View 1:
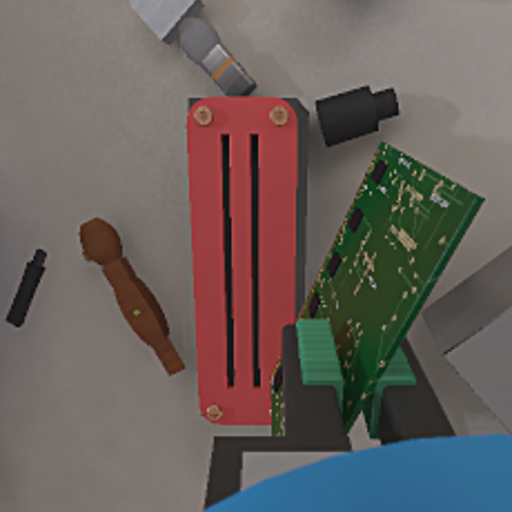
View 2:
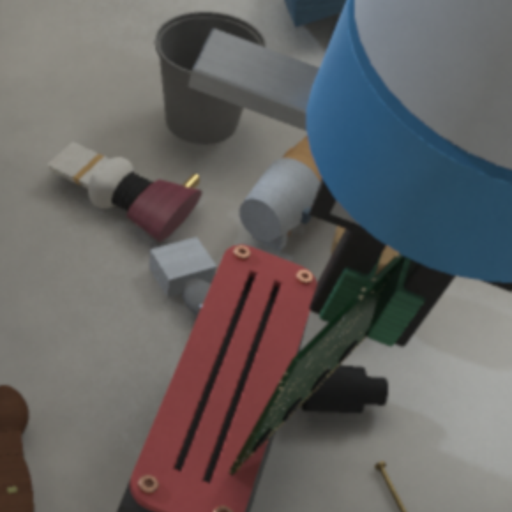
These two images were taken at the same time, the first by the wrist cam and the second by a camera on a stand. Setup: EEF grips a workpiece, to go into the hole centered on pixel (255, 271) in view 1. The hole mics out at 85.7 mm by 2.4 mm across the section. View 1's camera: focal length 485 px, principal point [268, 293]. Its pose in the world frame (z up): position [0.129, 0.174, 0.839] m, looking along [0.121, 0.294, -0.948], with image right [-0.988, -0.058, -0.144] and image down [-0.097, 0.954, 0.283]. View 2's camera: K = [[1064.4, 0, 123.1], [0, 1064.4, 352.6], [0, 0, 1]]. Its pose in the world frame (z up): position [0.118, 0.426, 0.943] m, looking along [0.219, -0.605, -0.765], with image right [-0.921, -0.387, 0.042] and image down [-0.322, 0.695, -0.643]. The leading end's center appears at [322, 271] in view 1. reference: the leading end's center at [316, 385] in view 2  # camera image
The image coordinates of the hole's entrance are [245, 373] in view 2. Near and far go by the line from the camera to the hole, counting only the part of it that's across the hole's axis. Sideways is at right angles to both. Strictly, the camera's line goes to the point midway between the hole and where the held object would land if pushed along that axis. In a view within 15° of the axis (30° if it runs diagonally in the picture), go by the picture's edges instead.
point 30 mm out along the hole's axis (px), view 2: [273, 313]
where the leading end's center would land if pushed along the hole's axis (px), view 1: [320, 267]
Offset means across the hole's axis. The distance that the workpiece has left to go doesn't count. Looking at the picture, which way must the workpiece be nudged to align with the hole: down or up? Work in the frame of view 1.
Down
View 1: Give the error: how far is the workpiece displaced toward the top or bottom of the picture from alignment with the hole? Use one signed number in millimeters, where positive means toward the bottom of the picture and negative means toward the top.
-1.6 mm
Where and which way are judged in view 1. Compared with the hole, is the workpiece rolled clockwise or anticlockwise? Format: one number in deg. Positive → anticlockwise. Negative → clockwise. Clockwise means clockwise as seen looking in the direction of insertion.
-21.6
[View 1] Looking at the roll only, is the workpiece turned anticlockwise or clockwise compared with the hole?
clockwise
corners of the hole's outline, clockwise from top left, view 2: [274, 282], [281, 285], [211, 479], [203, 476]
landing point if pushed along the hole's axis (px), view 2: [310, 395]
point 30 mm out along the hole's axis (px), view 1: [252, 299]
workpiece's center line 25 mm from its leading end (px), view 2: [341, 345]
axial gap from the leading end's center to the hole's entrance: 5.3 mm
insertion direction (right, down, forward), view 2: [-0.18, 0.60, 0.78]
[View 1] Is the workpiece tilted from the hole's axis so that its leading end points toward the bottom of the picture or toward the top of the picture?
up
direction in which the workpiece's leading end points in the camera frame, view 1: [-0.01, -0.41, 0.91]
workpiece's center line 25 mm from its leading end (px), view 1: [332, 305]
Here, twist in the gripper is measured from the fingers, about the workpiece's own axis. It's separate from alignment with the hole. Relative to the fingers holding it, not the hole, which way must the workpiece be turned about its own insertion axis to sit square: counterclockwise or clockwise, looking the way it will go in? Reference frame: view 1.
Counterclockwise
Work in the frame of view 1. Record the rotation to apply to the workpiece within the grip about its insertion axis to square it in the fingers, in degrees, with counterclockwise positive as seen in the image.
+21.7°
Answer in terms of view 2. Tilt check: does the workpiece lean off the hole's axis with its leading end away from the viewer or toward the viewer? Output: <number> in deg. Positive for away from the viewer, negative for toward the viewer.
7.6
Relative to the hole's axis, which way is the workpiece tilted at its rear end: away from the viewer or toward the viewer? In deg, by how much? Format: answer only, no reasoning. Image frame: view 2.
7.6° toward
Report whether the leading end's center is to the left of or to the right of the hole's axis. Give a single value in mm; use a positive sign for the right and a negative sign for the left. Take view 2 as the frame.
21.0
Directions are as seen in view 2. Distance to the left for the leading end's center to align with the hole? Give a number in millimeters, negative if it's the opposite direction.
21.0
